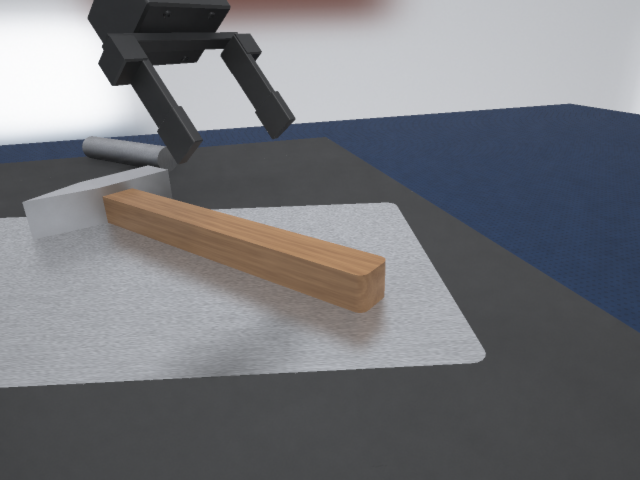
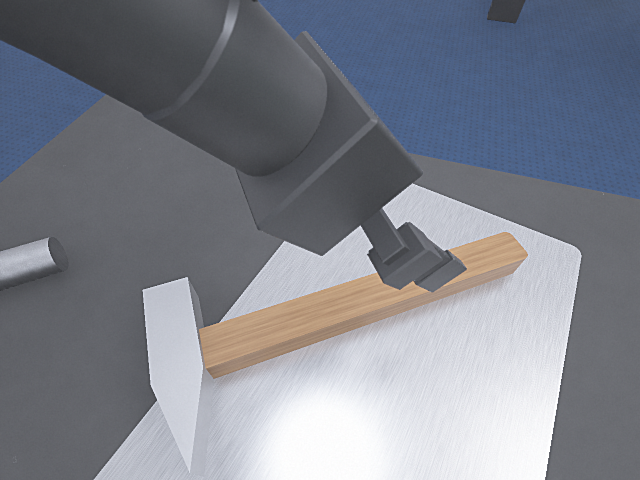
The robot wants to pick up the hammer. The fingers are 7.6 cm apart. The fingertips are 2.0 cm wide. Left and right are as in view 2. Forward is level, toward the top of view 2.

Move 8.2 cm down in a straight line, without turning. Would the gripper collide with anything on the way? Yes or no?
Yes
